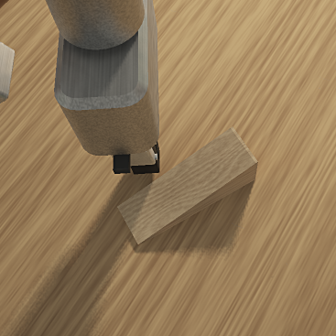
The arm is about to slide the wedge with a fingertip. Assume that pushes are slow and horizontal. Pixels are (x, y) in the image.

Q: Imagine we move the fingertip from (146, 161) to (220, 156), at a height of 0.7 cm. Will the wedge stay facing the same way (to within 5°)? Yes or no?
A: No
